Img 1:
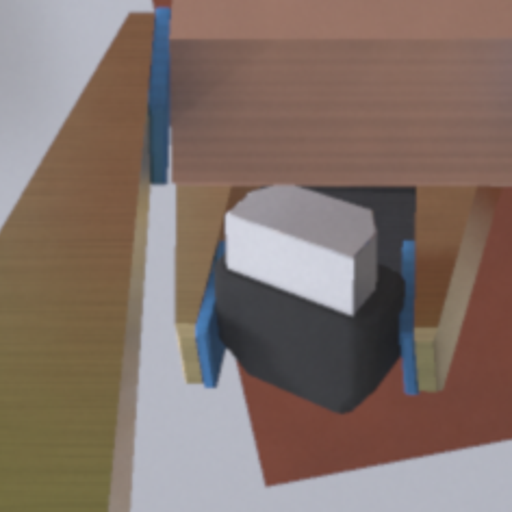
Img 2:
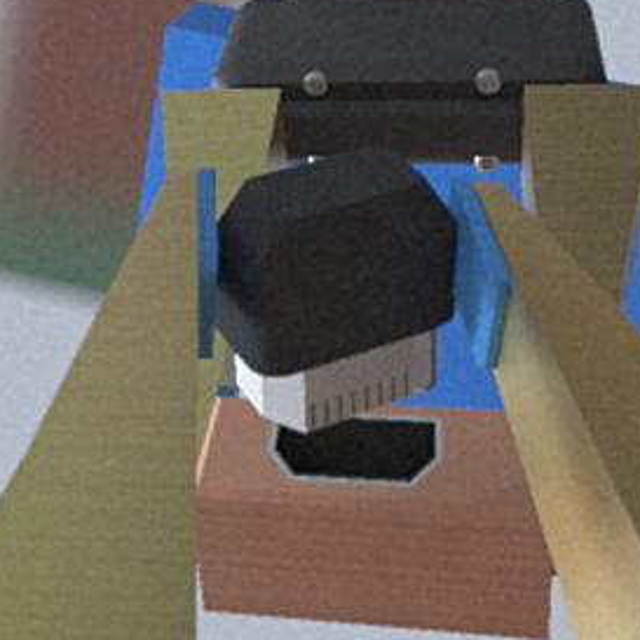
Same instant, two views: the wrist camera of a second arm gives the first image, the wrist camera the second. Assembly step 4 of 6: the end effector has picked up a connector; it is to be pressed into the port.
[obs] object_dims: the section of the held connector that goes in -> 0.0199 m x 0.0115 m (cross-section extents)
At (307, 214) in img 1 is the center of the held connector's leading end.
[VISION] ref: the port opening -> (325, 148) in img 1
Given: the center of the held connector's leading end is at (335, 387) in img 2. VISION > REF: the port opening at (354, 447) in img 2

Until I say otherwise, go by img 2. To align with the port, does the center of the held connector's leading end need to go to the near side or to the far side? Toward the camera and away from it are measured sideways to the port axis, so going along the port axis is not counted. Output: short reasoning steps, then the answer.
Leading end at (335, 387), port at (354, 447)
Gap along the axis ≈ 14.3 mm
Pushed straight in, it lands at (340, 482)
Its miss has a component of 35.0 px to the near side
Scale that way ≈ 5.42 px/mm
Offset = 35.0 / 5.42 = 6.5 mm
Answer: far side
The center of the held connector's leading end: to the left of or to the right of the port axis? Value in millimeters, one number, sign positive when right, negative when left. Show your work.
Leading end at (335, 387), port at (354, 447)
Gap along the axis ≈ 14.3 mm
Pushed straight in, it lands at (340, 482)
Its miss has a component of 15.5 px left
Scale that way ≈ 8.11 px/mm
Offset = 15.5 / 8.11 = 1.9 mm
Answer: -1.9
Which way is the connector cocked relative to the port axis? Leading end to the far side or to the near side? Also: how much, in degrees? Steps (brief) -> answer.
Leading end at (335, 387)
20 mm back along its center line: (333, 241)
If it were straight, that would be at (326, 240)
The difference has a component of 1.3 px to the near side
At about 4.63 px/mm, that's 1.3 / 4.63 = 0.3 mm
Its tail end leans asin(0.3 / 20) = 1° that way, so its leading end points to the far side
Answer: far side, 1°
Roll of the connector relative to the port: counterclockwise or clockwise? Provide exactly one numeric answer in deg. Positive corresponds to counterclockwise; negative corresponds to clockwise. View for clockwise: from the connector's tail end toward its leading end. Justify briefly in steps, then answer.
Across its leading end, its midline runs from (258, 412) to (408, 363)
Matched to the port, that would run from (250, 381) to (421, 393)
So it's rolled about 34° counterclockwise
Answer: 34
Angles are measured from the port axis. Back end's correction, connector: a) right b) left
b
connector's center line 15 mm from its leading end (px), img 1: (308, 303)
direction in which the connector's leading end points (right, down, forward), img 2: [0.07, 0.90, 0.44]
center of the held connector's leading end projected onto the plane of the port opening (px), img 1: (311, 123)
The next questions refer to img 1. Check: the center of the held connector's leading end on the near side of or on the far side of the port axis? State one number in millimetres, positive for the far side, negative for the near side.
6.4
